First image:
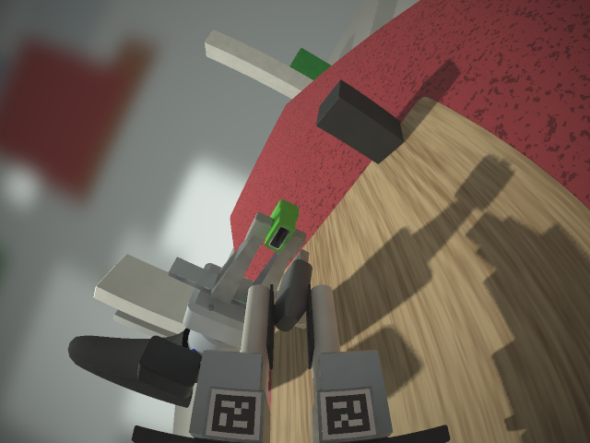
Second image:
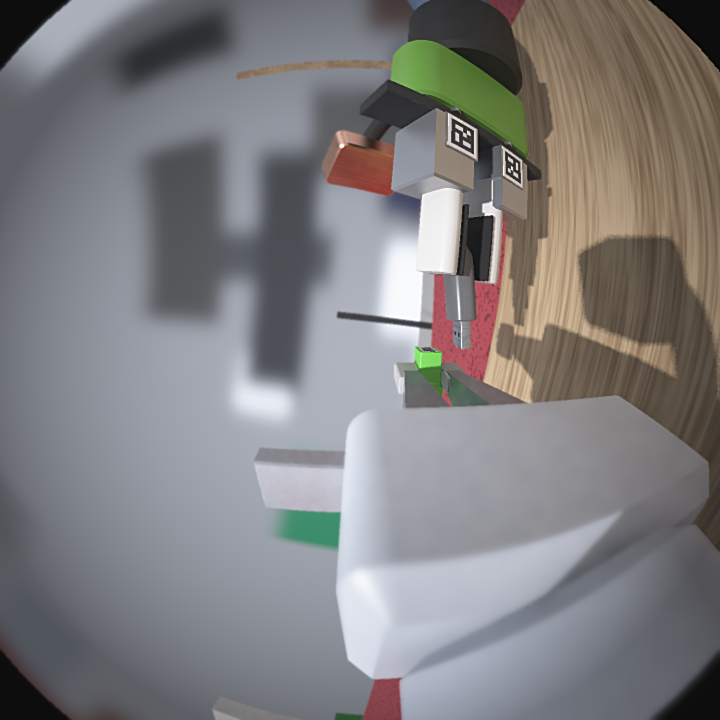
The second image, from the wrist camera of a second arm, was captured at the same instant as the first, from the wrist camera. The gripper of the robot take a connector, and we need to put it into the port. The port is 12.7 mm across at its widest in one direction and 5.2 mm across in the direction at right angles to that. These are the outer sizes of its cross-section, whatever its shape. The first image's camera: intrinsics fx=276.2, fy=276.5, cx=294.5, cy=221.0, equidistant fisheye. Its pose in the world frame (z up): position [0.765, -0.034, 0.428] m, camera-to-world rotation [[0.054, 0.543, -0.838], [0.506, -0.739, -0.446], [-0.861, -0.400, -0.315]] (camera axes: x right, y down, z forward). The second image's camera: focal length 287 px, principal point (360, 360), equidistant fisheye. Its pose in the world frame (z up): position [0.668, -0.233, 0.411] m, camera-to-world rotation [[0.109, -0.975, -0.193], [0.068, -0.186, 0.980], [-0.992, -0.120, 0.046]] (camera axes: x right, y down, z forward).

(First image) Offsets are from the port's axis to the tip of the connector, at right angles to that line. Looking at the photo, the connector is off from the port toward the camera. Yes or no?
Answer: No

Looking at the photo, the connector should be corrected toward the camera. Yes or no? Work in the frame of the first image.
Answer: Yes

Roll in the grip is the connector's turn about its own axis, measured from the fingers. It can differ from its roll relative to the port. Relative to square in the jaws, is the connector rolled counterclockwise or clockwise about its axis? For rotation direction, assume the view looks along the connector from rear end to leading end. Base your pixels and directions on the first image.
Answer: Clockwise

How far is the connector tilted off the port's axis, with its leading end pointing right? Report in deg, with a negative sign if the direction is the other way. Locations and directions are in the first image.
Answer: 6

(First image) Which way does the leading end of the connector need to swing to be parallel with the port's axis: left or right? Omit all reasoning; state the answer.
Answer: Left
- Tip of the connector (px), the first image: (300, 258)
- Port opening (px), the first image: (279, 238)
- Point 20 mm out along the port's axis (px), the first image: (275, 262)
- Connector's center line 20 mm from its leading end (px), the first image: (295, 283)
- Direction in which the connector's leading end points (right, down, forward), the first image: [0.14, -0.48, 0.87]
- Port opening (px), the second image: (427, 349)
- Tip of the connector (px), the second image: (462, 346)
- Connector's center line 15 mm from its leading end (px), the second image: (460, 312)
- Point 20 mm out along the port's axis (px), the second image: (429, 304)
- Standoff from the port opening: 2.3 mm
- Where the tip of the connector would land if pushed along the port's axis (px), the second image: (461, 351)
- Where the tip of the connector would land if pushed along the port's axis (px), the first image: (300, 255)
